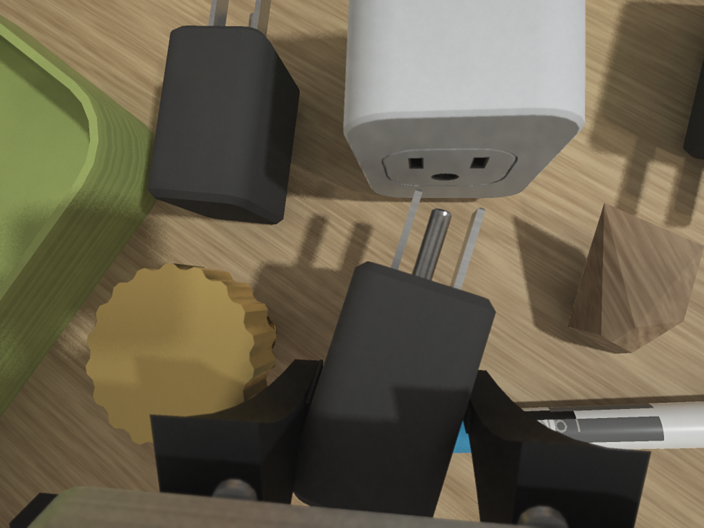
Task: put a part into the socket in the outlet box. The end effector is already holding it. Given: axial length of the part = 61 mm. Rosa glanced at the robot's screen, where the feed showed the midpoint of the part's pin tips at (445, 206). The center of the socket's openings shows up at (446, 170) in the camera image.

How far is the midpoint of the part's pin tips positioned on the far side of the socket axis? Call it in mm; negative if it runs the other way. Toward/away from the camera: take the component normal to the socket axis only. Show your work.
Tip at (445, 206), socket at (446, 170)
Gap along the axis ≈ 8.0 mm
Pushed straight in, it lands at (446, 169)
Its miss has a component of 0.1 px to the near side
Scale that way ≈ 1.25 px/mm
Offset = 0.1 / 1.25 = 0.1 mm
Answer: -0.1
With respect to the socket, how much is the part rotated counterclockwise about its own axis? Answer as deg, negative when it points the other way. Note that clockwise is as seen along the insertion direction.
-4
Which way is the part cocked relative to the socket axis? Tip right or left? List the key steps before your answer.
Tip at (445, 206)
50 mm back along its center line: (375, 430)
If it were straight, that would be at (439, 444)
The difference has a component of 64.4 px left
At about 4.84 px/mm, that's 64.4 / 4.84 = 13.3 mm
Its back end leans asin(13.3 / 50) = 15° that way, so its tip points right
Answer: right
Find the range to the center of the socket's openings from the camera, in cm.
10.1 cm
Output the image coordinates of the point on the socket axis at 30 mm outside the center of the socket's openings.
(442, 309)
